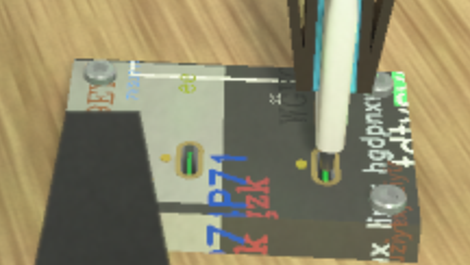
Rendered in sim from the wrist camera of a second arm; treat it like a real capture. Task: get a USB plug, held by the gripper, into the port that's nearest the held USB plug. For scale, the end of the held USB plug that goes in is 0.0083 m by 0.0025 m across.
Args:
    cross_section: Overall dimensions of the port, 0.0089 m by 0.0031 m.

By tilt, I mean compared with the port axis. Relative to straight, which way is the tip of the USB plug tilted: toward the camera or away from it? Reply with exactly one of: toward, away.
away

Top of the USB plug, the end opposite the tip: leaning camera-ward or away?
Camera-ward

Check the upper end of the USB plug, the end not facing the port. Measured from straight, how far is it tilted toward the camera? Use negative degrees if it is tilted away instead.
7°
